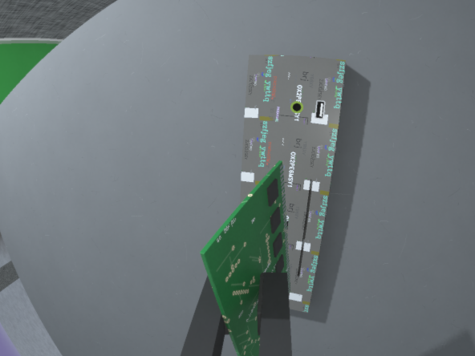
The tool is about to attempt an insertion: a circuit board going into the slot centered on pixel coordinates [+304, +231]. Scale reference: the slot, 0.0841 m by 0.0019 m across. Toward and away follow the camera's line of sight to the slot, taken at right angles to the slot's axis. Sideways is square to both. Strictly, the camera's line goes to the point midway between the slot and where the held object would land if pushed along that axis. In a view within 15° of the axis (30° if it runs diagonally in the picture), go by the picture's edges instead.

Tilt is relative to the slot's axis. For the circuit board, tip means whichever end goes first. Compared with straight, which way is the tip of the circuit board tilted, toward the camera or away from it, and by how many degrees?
Toward the camera, 19°
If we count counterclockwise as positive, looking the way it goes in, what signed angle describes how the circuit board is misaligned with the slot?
4°
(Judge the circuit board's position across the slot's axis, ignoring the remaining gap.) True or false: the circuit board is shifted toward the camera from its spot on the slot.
True
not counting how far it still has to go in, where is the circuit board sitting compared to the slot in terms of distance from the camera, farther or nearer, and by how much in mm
nearer, 24.5 mm
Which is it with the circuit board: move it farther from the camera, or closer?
Move it farther from the camera, 24.5 mm.
